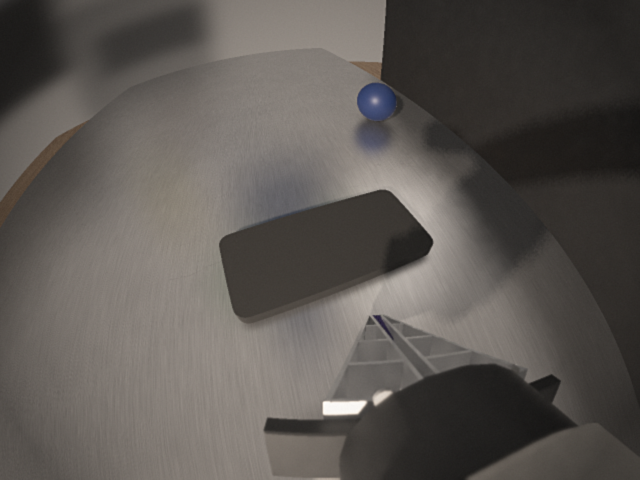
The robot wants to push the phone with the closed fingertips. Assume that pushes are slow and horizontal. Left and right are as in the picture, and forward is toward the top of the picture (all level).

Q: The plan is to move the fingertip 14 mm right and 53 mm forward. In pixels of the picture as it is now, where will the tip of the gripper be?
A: [385, 249]

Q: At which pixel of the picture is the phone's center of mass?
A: [327, 245]

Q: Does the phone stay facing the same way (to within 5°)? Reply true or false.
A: false

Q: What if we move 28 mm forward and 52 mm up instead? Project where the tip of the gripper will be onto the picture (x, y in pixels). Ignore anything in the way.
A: [385, 223]
